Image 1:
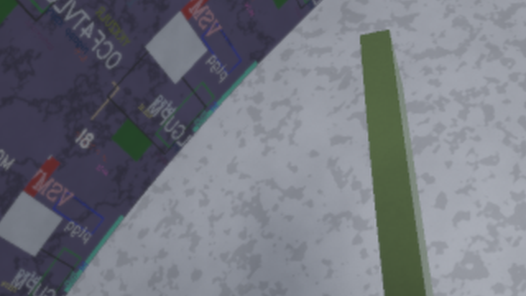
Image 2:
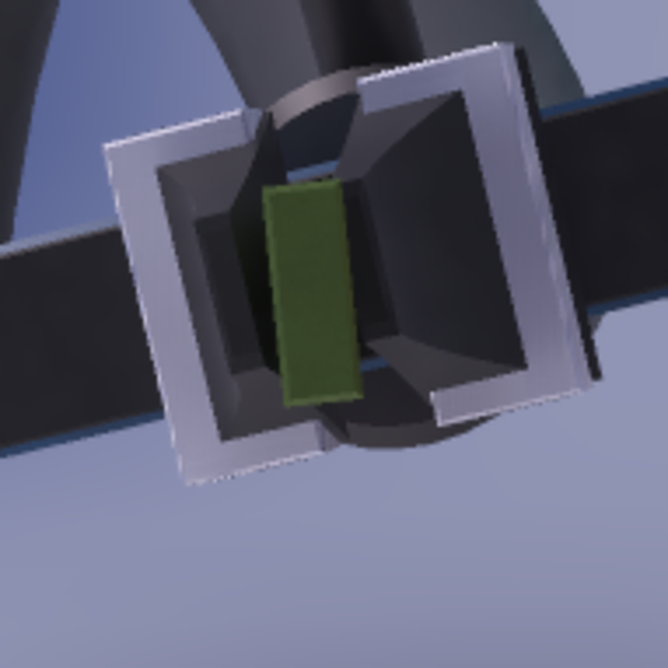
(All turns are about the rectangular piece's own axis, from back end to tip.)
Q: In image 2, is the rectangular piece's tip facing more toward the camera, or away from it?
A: toward

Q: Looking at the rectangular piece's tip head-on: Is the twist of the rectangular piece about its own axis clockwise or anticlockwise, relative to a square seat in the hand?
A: clockwise
